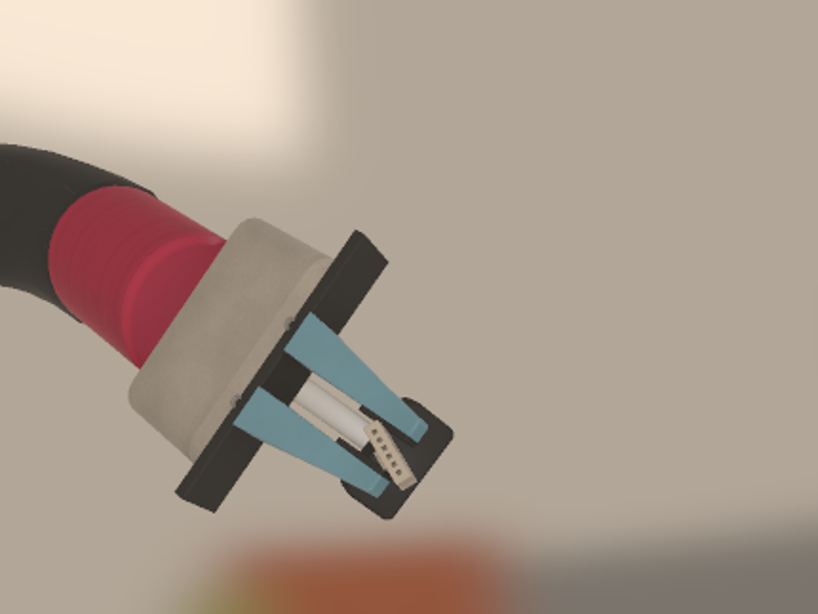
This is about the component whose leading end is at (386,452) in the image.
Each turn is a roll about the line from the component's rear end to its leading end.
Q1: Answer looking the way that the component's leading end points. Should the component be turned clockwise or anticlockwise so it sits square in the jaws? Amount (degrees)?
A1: 23° clockwise
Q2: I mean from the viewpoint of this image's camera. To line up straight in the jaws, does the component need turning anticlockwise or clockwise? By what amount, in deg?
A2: 23° anticlockwise
